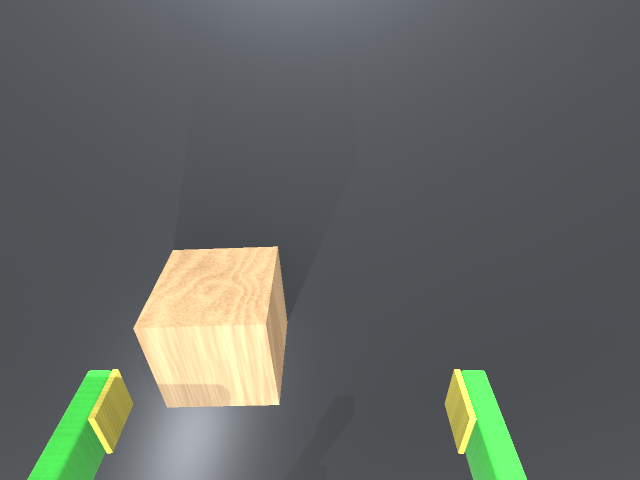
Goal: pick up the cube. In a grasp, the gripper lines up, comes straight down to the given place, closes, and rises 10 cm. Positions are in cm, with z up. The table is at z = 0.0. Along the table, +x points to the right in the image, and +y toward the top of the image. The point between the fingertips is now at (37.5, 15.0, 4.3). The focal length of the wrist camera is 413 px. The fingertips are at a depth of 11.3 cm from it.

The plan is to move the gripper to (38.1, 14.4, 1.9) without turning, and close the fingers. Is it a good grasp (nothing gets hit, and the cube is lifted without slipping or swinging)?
No

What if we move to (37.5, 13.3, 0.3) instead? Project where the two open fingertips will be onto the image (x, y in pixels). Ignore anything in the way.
(180, 322) and (413, 322)
